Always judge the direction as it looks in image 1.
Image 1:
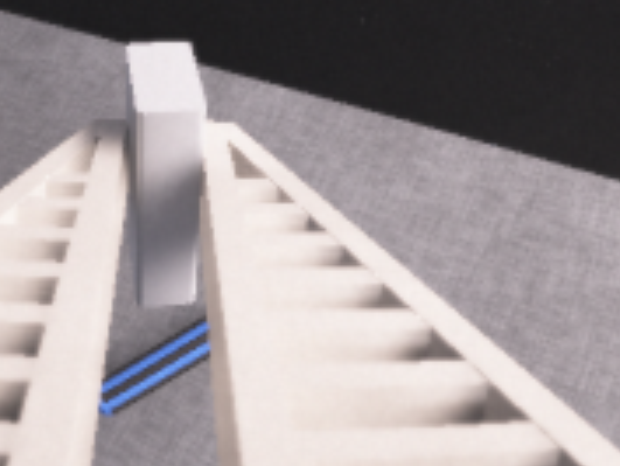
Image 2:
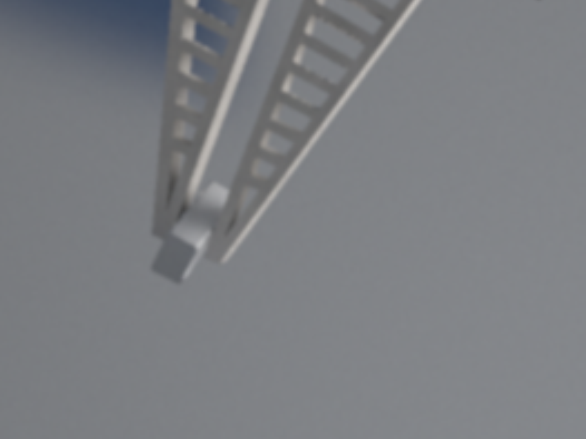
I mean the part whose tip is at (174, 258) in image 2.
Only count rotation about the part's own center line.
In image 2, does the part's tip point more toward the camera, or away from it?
Toward
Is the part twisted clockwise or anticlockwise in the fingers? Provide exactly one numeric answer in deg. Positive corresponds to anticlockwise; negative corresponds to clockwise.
8
